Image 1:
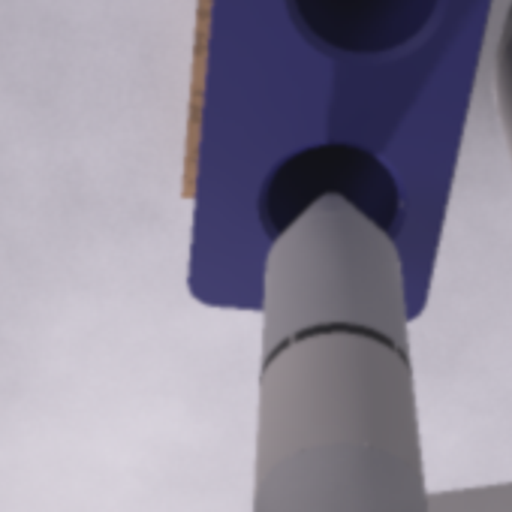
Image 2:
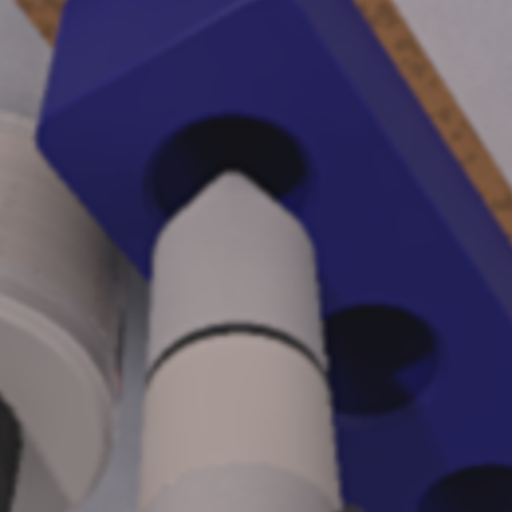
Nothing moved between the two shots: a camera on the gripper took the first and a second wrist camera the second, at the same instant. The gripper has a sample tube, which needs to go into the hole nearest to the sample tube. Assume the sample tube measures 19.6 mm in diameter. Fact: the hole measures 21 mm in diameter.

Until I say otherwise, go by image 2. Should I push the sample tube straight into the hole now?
Yes. It's lined up and straight, so slide it straight in.
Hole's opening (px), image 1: [332, 206]
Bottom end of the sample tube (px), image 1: [331, 206]
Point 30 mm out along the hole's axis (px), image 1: [336, 323]
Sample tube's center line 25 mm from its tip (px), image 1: [334, 301]
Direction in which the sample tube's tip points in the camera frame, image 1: [-0.05, -0.52, 0.85]
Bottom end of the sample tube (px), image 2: [232, 188]
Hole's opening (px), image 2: [231, 189]
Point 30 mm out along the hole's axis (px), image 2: [233, 324]
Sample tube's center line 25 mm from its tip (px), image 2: [234, 299]
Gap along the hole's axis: 0 mm
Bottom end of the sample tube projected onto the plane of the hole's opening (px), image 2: [232, 188]
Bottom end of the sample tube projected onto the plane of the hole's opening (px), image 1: [331, 206]
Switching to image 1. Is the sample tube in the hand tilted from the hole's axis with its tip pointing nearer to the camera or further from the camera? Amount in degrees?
0°
